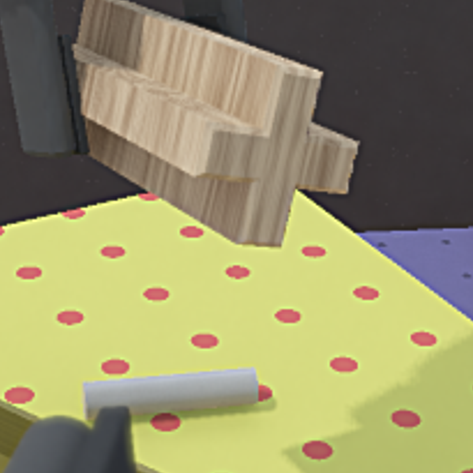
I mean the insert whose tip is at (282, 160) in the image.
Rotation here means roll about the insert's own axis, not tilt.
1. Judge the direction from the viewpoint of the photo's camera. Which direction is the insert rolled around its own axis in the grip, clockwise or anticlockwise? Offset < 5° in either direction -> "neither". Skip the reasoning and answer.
clockwise
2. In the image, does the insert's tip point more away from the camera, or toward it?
toward
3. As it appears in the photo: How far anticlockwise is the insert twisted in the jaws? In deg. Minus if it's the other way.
-16.6
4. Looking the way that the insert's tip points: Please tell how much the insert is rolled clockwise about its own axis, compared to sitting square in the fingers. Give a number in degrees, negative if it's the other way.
-16.6
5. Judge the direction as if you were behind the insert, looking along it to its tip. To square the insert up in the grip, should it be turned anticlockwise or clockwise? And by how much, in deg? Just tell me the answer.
16.6° clockwise
